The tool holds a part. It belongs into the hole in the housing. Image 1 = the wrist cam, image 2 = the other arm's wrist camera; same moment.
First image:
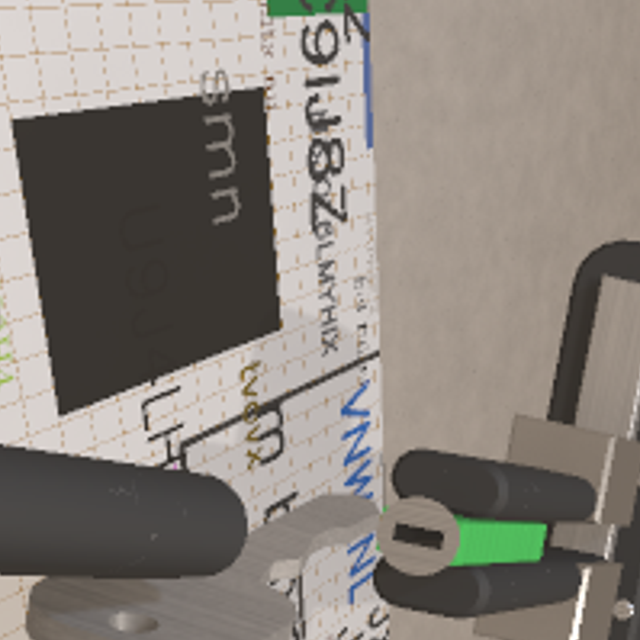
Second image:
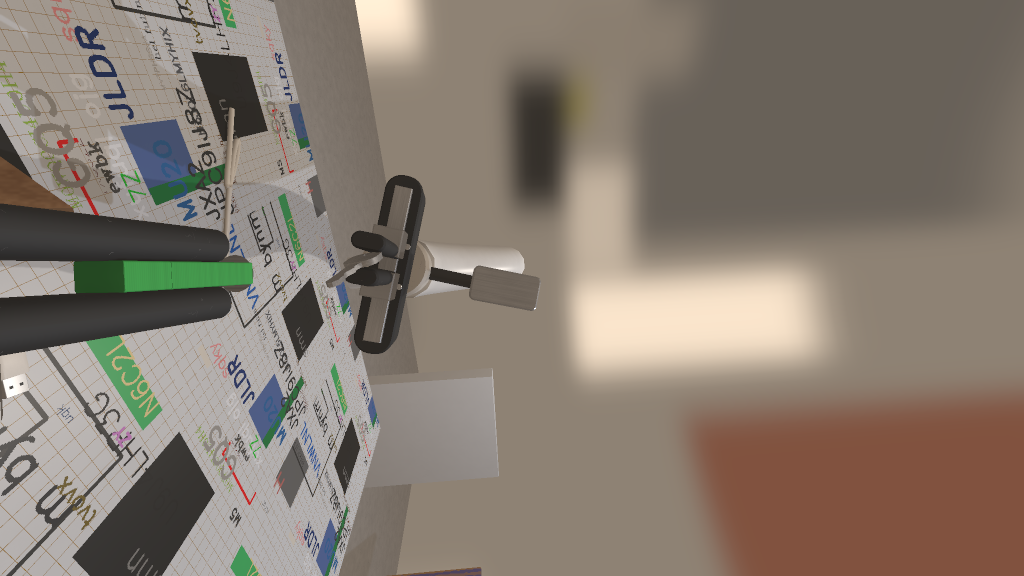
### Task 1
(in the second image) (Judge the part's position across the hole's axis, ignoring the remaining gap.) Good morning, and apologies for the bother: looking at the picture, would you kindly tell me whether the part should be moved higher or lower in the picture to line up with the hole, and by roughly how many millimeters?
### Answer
Higher, by 7.1 mm
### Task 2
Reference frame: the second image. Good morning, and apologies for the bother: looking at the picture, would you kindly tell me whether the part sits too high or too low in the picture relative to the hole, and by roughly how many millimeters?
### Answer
Too low, by 7.1 mm
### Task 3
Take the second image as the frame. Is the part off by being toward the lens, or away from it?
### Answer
Toward the lens, 10.8 mm.
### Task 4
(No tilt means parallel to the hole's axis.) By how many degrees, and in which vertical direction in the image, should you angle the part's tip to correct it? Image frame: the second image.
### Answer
18° up
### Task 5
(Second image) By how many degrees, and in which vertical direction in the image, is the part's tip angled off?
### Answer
18° down
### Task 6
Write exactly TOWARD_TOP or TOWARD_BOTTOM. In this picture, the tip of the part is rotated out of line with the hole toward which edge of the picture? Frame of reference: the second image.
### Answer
TOWARD_BOTTOM
